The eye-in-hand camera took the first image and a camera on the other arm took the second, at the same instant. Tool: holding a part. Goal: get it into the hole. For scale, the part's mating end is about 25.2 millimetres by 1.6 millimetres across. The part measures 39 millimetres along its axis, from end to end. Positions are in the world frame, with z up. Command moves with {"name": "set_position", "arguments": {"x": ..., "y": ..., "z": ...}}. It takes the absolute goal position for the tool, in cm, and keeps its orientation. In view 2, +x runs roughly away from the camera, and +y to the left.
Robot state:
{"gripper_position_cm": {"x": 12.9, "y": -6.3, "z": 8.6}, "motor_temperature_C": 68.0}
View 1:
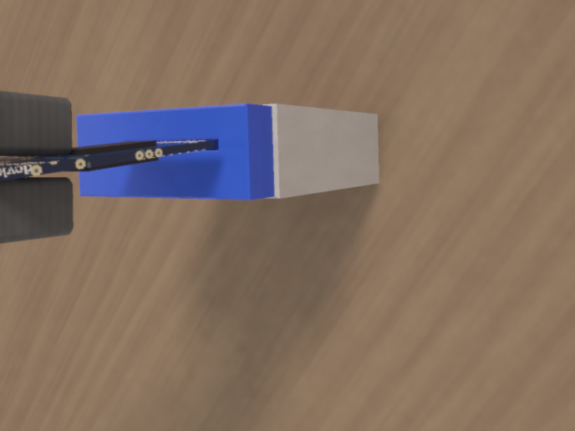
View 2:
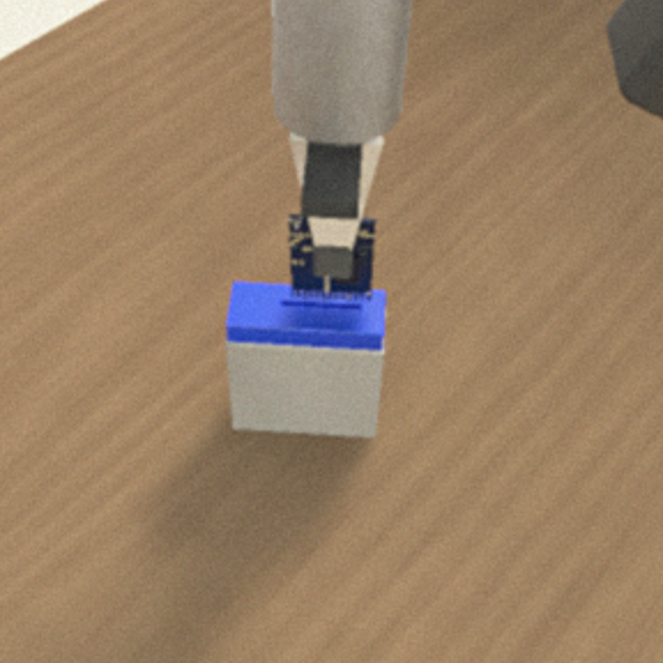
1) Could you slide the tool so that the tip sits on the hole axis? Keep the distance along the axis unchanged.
{"name": "set_position", "arguments": {"x": 12.9, "y": -6.0, "z": 8.6}}
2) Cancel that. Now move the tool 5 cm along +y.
{"name": "set_position", "arguments": {"x": 12.9, "y": -1.3, "z": 8.6}}
